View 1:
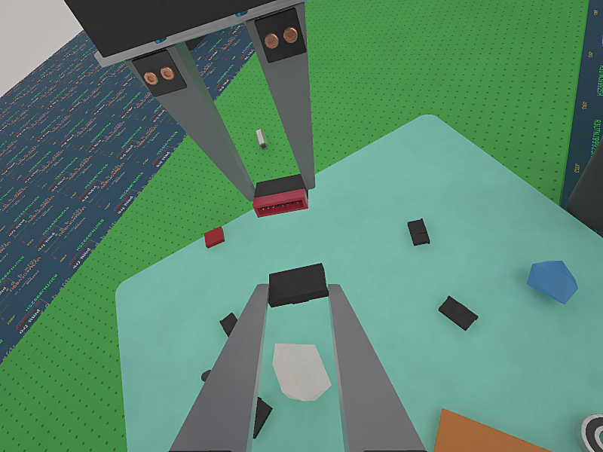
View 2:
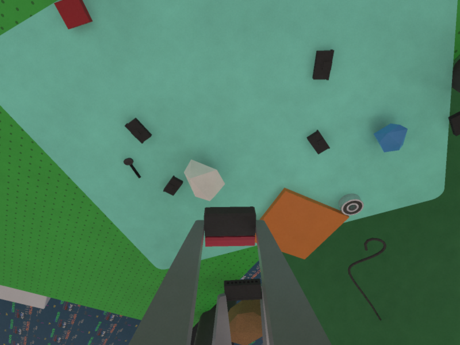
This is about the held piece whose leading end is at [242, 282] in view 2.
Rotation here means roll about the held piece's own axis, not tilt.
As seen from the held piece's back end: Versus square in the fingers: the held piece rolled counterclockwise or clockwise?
counterclockwise

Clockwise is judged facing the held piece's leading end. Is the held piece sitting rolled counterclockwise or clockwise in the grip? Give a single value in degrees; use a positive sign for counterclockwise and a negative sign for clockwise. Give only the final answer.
-16

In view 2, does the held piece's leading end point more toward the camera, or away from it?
toward

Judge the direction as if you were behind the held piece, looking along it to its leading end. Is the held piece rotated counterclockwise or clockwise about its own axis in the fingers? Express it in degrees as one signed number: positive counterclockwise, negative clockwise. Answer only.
16

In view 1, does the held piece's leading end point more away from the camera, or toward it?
away
